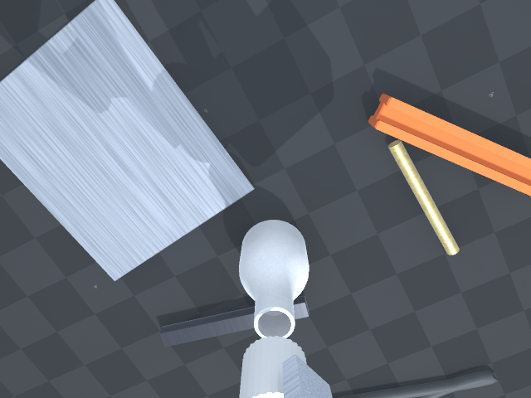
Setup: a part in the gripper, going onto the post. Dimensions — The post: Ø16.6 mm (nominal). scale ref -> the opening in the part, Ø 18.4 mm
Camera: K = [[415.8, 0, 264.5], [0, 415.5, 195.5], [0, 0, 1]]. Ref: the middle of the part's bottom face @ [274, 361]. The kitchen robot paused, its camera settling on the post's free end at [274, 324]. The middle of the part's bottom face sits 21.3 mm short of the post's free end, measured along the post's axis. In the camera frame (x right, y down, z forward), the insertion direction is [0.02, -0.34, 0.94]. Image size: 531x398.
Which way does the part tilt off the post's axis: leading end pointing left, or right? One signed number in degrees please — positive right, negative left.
0
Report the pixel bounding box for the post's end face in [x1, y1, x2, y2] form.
[253, 307, 294, 341]
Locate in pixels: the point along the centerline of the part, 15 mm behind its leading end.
[274, 395]
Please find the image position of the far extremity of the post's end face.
[274, 341]
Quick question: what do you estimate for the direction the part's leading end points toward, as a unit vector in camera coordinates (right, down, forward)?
[0.02, -0.34, 0.94]
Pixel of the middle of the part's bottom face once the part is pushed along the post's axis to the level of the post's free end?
[274, 324]
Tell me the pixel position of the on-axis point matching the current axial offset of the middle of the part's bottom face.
[274, 362]
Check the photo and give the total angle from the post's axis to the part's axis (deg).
0°
